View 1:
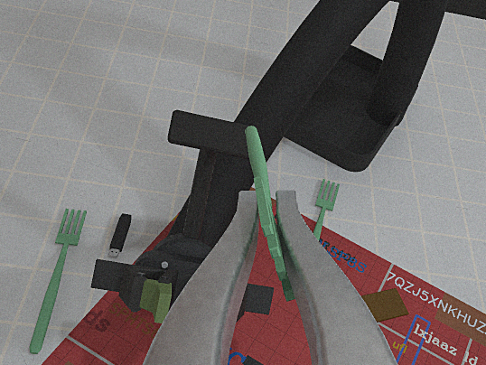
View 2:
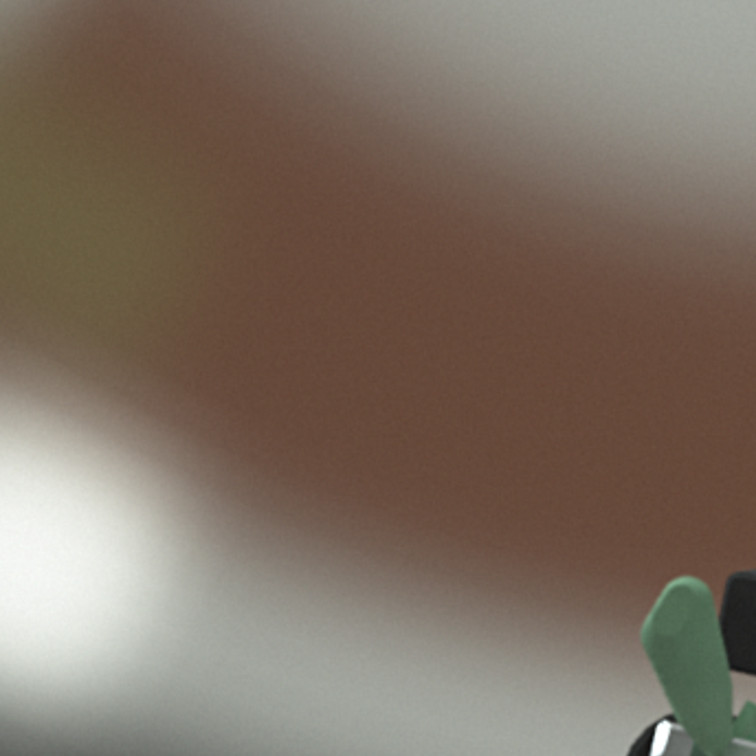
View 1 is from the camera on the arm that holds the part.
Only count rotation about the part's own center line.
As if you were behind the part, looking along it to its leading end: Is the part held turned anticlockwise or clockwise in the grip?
Anticlockwise
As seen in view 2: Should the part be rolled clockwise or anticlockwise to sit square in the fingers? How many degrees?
17° anticlockwise
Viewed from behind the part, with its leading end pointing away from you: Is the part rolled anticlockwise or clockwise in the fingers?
Anticlockwise
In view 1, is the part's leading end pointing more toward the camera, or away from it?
Away
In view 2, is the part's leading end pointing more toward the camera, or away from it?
Toward
